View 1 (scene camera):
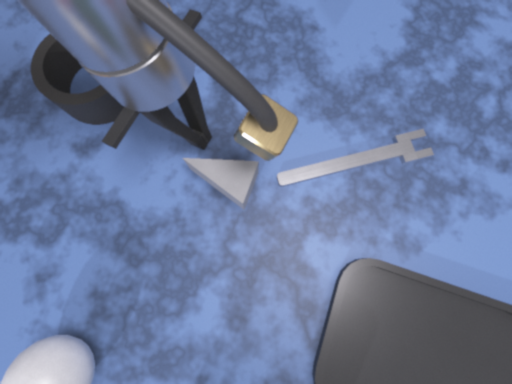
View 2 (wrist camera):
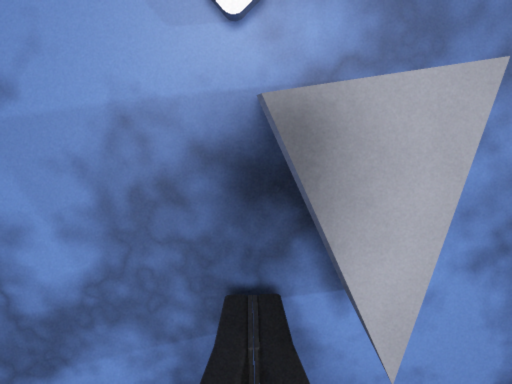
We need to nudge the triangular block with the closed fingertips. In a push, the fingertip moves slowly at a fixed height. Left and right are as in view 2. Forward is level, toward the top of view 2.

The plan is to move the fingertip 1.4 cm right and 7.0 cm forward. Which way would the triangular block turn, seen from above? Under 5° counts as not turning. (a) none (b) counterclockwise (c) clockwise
c

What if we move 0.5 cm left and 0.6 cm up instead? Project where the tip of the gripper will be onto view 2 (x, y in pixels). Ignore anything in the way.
[239, 326]

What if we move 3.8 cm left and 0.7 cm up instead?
[139, 331]
